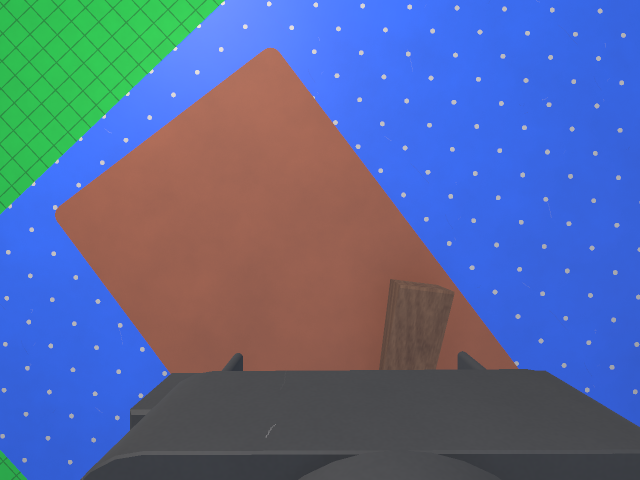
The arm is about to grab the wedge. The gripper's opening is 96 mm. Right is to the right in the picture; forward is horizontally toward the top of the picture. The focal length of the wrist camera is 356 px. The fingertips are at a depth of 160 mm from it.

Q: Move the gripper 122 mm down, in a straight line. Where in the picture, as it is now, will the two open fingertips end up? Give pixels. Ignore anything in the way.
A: (279, 311) and (400, 310)

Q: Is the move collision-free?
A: No
